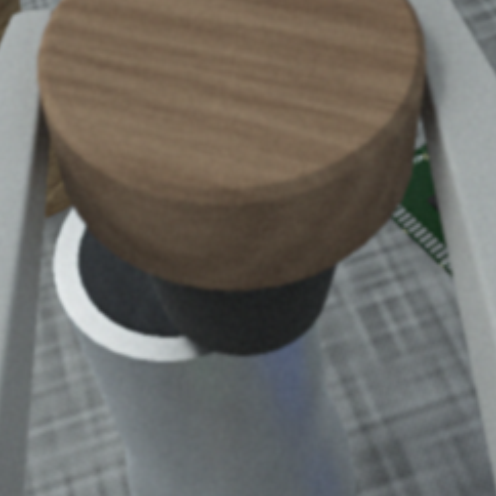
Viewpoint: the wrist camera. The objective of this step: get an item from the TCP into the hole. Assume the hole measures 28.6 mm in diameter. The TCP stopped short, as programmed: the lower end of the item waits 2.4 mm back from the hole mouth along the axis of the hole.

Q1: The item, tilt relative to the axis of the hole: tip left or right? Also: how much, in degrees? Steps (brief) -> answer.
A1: Tip at x=242, y=277
30 mm back along its center line: x=233, y=130
If it were straight, that would be at x=210, y=124
The difference has a component of 21.1 px right
At about 9.11 px/mm, that's 21.1 / 9.11 = 2.3 mm
Its top leans asin(2.3 / 30) = 4° that way, so its tip points left
Answer: left, 4 deg
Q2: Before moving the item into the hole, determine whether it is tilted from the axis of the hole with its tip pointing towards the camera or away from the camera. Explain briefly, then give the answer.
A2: If it were straight, the item would be seen about 34° from end-on
It's seen about 32° from end-on
Its top leans 34 - 32 = 2° towards the camera, so its tip points away from the camera
Answer: away
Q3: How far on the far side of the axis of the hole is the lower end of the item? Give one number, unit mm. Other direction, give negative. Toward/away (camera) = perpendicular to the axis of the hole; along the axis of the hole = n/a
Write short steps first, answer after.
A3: Tip at x=242, y=277, hole at x=178, y=245
Gap along the axis ≈ 2.4 mm
Pushed straight in, it lands at x=245, y=288
Its miss has a component of 58.0 px towards the camera
Scale that way ≈ 6.23 px/mm
Offset = 58.0 / 6.23 = 9.3 mm
Answer: -9.3
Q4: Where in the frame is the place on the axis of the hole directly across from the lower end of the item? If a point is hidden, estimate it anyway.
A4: x=175, y=234
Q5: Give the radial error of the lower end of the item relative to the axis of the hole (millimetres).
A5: 11.8 mm
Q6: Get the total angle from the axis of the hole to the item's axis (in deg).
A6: 5 deg
